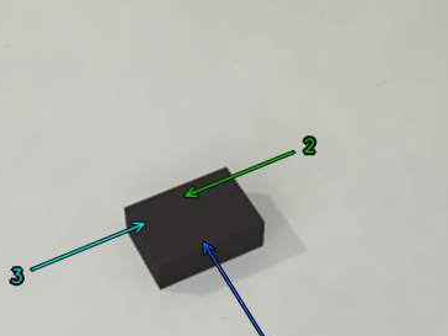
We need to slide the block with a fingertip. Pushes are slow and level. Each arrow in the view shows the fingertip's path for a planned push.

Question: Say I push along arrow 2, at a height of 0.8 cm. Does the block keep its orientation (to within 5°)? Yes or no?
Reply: No
